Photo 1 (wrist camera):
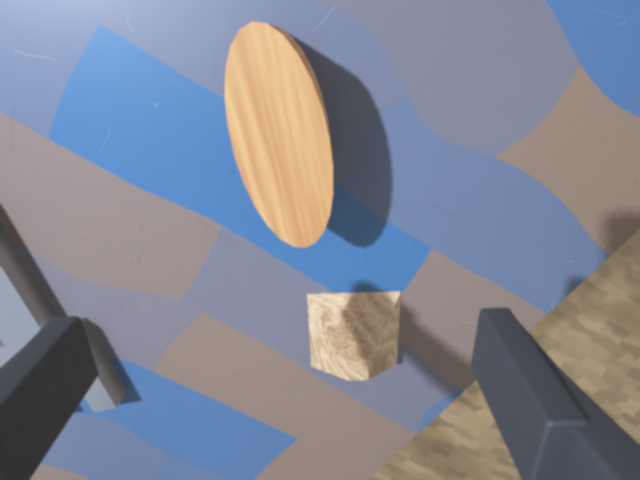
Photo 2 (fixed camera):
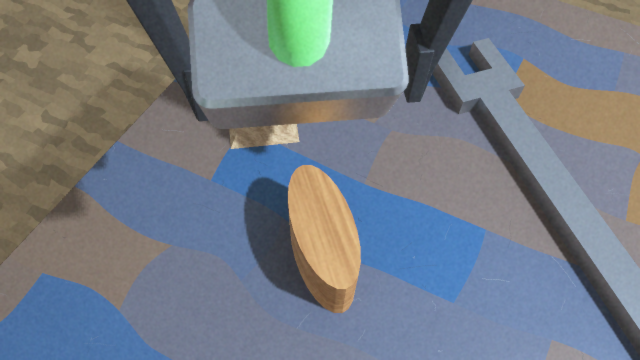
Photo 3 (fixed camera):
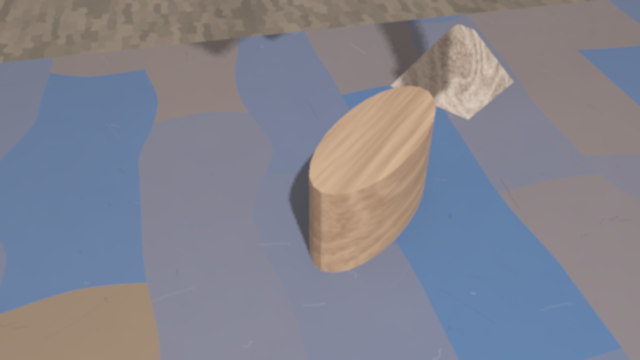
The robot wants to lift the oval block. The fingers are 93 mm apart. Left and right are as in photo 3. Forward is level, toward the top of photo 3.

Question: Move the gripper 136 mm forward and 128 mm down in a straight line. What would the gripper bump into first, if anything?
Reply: The pyramid
